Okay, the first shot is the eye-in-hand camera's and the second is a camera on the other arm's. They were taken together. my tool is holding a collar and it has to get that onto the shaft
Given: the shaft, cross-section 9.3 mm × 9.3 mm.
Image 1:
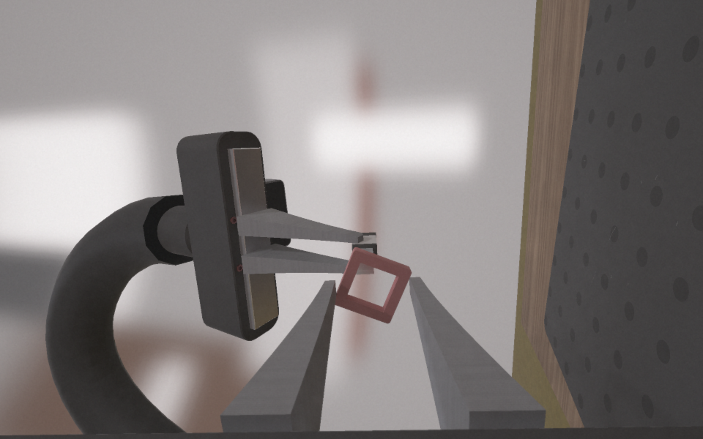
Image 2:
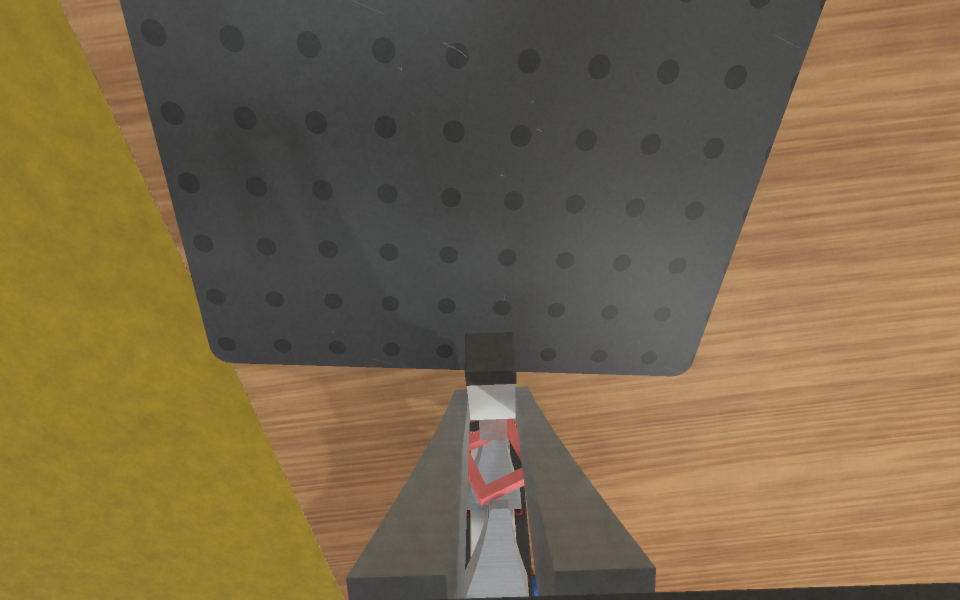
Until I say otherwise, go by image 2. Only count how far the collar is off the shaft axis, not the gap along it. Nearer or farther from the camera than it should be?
farther

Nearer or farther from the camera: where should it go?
nearer

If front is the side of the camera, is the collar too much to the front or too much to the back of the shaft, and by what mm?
Too much to the back, 3 mm.

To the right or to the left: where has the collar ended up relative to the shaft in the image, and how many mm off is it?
To the right, 1 mm

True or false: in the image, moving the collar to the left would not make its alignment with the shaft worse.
True

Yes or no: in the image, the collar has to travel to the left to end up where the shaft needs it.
Yes
